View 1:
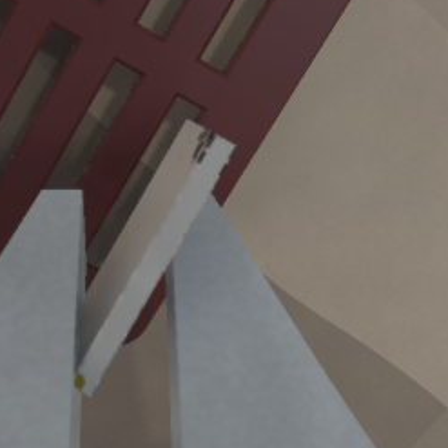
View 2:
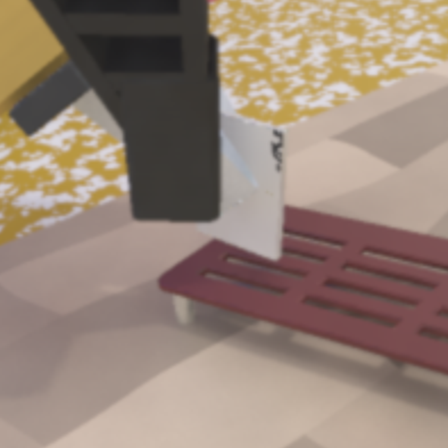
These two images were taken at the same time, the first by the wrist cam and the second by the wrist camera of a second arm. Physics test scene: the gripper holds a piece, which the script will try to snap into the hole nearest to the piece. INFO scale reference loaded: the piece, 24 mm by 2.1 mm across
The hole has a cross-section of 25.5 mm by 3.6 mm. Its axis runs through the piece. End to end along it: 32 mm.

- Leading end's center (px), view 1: x=143, y=211
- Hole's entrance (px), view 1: x=139, y=188
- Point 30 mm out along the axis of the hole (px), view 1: x=152, y=271
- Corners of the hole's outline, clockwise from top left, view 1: x=178, y=97, x=202, y=110, x=103, y=275, x=79, y=263
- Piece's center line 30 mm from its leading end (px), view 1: x=151, y=262
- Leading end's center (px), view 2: x=237, y=244
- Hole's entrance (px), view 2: x=242, y=280
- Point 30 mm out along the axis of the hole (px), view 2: x=227, y=168
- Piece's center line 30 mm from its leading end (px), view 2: x=242, y=126
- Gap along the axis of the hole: 10.2 mm
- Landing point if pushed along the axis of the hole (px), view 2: x=242, y=280
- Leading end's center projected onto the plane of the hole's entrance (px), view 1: x=139, y=188
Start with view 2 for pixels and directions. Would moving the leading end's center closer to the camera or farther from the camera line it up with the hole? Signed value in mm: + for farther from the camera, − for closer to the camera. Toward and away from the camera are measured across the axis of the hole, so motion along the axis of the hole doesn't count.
0.0
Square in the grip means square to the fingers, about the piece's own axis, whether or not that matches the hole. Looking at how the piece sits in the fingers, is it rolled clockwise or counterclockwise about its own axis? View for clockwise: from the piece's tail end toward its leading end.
Clockwise
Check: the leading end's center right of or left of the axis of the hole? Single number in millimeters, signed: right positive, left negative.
0.0
